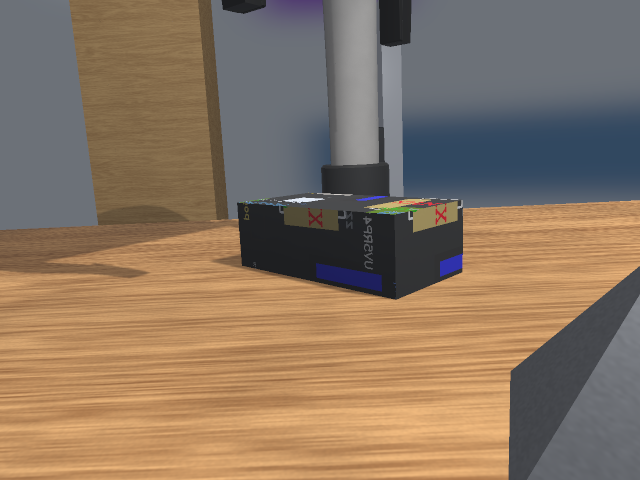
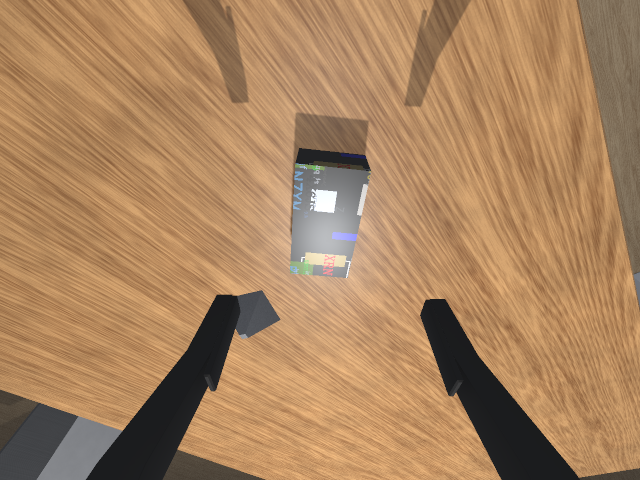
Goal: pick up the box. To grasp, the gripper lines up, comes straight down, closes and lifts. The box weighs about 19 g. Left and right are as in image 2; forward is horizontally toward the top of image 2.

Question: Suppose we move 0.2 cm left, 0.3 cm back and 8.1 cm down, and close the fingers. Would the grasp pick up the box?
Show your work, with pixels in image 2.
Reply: Open fingertips: [267, 209] and [381, 212]
Their height above the table: 0.4 cm
Way in: clear.
The fingers overlap it by 2.1 cm from their tips.
Width at the pads: 3.9 cm
Once gripped, the pads press on it about 5° from head-on.
Weight: about 19 g
Center of mass: [325, 217], 0.0 cm horizontally from the middle of where it's gripped
The pads can hold that.
Answer: Yes.

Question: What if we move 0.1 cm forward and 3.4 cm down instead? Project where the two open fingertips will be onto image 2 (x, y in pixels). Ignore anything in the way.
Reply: [255, 250] and [403, 253]

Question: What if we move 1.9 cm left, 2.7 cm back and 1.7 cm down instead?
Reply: [220, 312] and [364, 315]
